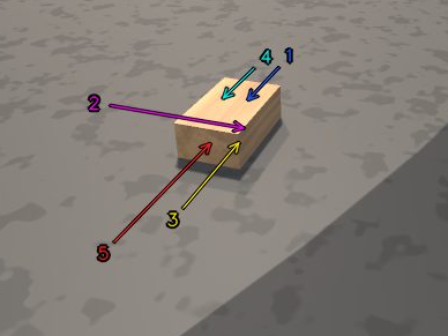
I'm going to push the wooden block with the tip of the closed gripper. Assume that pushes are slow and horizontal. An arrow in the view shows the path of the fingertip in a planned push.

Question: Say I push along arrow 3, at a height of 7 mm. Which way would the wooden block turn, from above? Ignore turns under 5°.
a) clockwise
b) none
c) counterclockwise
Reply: c
